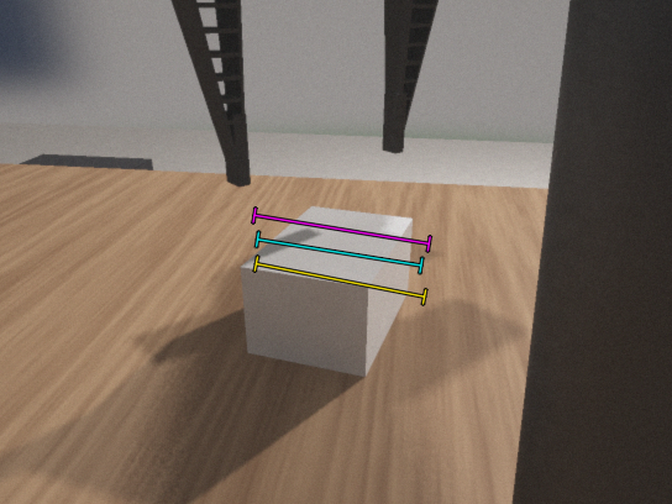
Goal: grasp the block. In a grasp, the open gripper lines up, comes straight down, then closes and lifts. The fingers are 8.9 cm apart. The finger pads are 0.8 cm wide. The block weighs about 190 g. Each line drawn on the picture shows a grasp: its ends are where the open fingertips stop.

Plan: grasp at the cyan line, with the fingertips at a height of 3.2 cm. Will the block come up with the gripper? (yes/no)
yes
